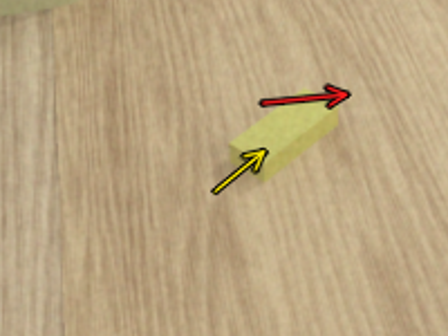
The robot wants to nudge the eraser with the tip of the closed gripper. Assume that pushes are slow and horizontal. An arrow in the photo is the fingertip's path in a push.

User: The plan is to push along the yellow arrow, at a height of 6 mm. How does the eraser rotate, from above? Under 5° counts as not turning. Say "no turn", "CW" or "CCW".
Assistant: no turn
